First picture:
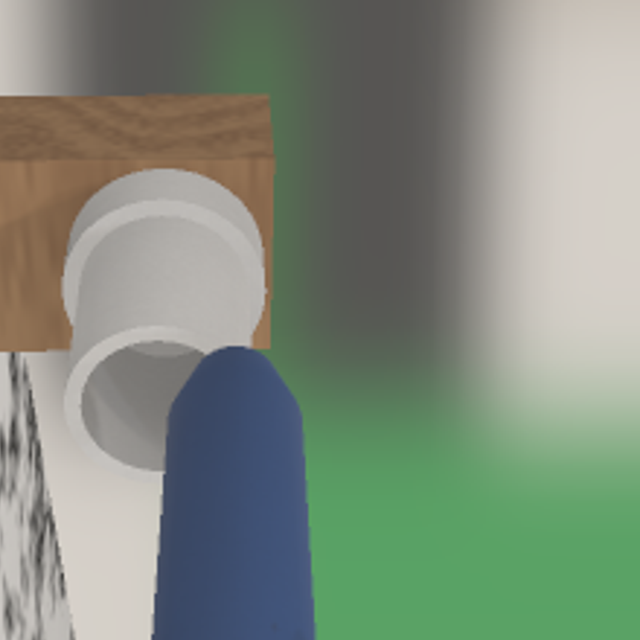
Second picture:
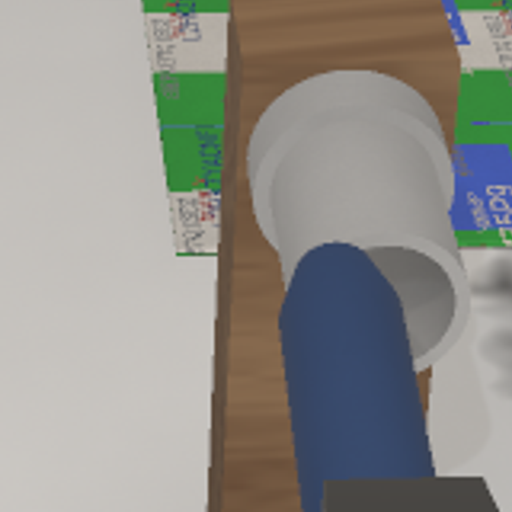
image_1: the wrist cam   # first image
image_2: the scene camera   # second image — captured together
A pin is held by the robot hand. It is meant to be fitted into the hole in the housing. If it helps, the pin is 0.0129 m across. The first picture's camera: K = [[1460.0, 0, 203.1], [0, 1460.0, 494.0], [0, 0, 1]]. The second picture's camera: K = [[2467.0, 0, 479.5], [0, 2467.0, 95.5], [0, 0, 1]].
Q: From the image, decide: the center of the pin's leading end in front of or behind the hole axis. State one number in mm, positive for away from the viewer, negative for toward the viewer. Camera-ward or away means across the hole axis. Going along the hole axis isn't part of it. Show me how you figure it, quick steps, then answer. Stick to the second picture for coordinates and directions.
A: The second picture: tip at (334, 275), hole at (381, 308)
The first picture: tip at (235, 382), hole at (159, 408)
Let g be the gap along the axis, d the offset away from the second picture's camera, and s the offset to the right in the second picture
s ≈ -4.2 mm
In the second picture it looks -4.6 mm out along the axis: 0.58 g + 0.81 d + 0.01 s = -4.6
In the first picture it looks 7.5 mm across the axis (right is positive): -0.95 d + 0.3 s = 7.5
Solving: g = 5.0 mm, d = -9.2 mm
Answer: -9.2

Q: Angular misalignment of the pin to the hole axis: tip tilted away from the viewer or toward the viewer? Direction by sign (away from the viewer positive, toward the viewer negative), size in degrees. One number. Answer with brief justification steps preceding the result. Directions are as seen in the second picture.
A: If it were straight, the pin would be seen about 35° from end-on
It's seen about 36° from end-on
Its tail end leans 36 - 35 = 1° away from the viewer, so its tip points toward the viewer
Answer: -1

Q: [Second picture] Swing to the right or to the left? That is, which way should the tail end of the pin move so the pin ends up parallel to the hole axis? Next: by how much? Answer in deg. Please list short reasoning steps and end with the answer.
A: Tip at (334, 275)
30 mm back along its center line: (363, 456)
If it were straight, that would be at (370, 450)
The difference has a component of 8.0 px to the left
At about 10.48 px/mm, that's 8.0 / 10.48 = 0.8 mm
Its tail end leans asin(0.8 / 30) = 2° that way, so its tip points to the right
Answer: 2° right

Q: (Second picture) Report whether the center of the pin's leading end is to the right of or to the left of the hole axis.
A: Left
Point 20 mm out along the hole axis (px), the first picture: (154, 527)
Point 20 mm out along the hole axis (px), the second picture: (407, 419)
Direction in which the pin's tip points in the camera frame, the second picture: [-0.14, -0.52, 0.84]
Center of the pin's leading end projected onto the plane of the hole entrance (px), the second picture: (328, 249)
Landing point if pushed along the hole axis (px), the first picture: (234, 356)
